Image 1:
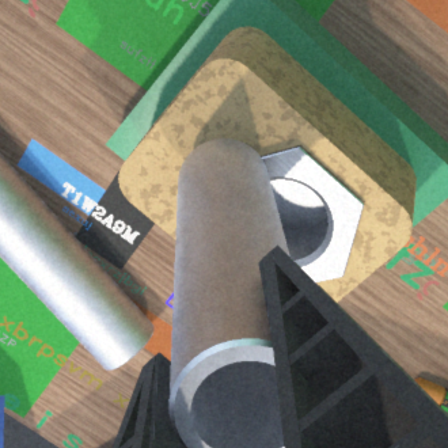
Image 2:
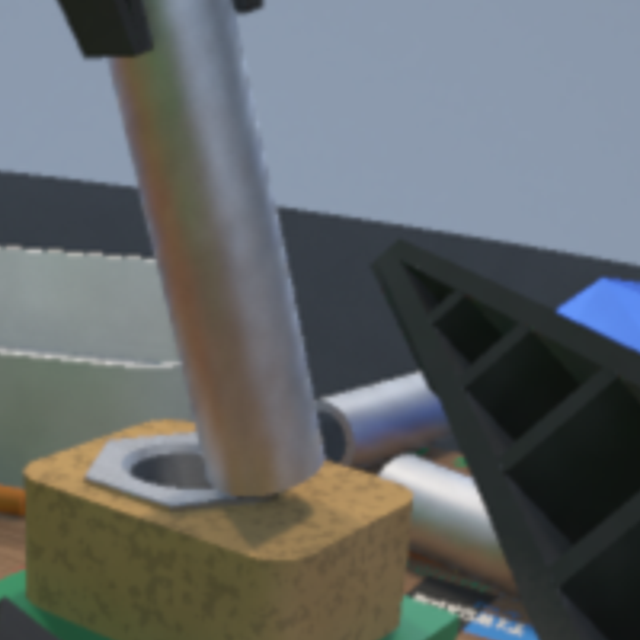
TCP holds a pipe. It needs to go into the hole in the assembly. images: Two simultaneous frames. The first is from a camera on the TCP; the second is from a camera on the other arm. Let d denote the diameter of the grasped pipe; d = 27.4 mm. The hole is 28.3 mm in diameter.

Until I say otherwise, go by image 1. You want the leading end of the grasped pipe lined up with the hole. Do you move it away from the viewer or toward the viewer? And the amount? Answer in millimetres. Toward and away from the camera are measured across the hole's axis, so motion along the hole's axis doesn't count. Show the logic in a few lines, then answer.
Image 1: tip at (223, 183), hole at (282, 224)
Image 2: tip at (265, 465), hole at (188, 465)
Let g be the gap along the axis, d the offset away from image 1's camera, and s the offset to the right in image 1
s ≈ -21.5 mm
In image 1 it looks -5.9 mm out along the axis: 0.48 g + 0.88 d + 0.07 s = -5.9
In image 2 it looks 0.5 mm out along the axis: 0.94 g + 0.33 d + 0.11 s = 0.5
Solving: g = 5.9 mm, d = -8.2 mm
So: away, 8.2 mm
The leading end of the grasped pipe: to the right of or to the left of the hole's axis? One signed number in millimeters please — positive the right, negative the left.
-21.5
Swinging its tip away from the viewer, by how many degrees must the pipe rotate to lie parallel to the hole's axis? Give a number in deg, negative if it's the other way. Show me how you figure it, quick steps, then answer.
Tip at (223, 183)
50 mm back along its center line: (229, 244)
If it were straight, that would be at (182, 264)
The difference has a component of 33.7 px toward the viewer
At about 3.35 px/mm, that's 33.7 / 3.35 = 10.1 mm
Its back end leans asin(10.1 / 50) = 12° that way, so its tip points away from the viewer
So: -12
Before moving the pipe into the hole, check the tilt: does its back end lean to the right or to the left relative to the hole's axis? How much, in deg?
right, 11 deg
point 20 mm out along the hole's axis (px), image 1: (271, 255)
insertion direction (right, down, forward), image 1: [0.24, -0.56, 0.79]
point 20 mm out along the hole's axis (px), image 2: (191, 385)
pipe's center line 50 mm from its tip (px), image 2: (222, 263)
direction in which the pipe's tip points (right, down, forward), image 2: [0.22, 0.86, 0.46]
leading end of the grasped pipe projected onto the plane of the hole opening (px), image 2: (264, 490)
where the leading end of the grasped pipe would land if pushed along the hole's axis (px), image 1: (227, 175)
